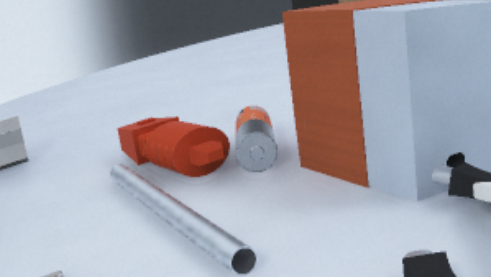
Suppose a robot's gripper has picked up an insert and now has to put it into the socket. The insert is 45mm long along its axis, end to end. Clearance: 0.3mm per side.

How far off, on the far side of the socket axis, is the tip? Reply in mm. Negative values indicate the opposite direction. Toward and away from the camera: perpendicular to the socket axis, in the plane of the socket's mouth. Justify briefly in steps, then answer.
Tip at (437, 173), socket at (455, 161)
Gap along the axis ≈ 3.7 mm
Pushed straight in, it lands at (430, 171)
Its miss has a component of 22.2 px towards the camera
Scale that way ≈ 1.92 px/mm
Offset = 22.2 / 1.92 = 11.6 mm
Answer: -11.6
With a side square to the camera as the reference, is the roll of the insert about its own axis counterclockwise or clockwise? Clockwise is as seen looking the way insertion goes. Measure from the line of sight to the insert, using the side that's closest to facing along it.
Counterclockwise
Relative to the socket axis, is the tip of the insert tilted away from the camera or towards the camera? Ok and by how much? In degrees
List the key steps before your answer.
Tip at (437, 173)
10 mm back along its center line: (463, 180)
If it were straight, that would be at (457, 179)
The difference has a component of 7.2 px away from the camera
At about 1.96 px/mm, that's 7.2 / 1.96 = 3.7 mm
Its rear end leans asin(3.7 / 10) = 22° that way, so its tip points towards the camera
Answer: Towards, 22 degrees
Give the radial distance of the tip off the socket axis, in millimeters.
12.9 mm
